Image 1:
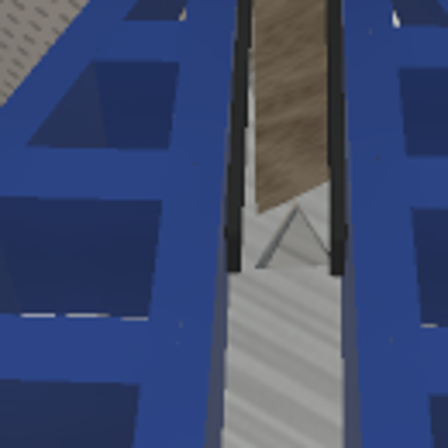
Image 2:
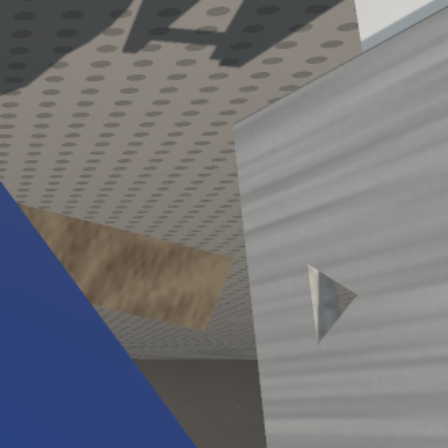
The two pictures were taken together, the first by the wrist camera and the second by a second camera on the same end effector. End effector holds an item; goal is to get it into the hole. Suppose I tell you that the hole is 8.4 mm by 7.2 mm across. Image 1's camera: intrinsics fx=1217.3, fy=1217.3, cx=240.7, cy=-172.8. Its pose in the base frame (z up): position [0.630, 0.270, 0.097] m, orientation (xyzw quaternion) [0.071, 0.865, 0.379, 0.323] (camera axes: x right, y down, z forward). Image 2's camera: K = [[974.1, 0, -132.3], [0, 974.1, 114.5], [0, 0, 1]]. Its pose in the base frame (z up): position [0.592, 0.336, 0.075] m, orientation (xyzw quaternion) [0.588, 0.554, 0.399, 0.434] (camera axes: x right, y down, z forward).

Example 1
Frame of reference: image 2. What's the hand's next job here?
Tilt the item's rear end 11° down in the image and 3° away from the camera, pivoting on its tip. Turn it 29° clockwise, as seen from its rear end. Shift the item 1 mm down in the image. Then guide it straight in.
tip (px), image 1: [282, 178]
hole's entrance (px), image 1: [294, 243]
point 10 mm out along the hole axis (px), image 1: [280, 201]
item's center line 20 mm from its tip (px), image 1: [283, 44]
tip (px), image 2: [209, 285]
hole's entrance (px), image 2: [326, 300]
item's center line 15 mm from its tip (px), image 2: [71, 252]
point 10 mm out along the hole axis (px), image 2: [236, 297]
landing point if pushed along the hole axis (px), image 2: [325, 290]
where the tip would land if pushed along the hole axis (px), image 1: [300, 234]
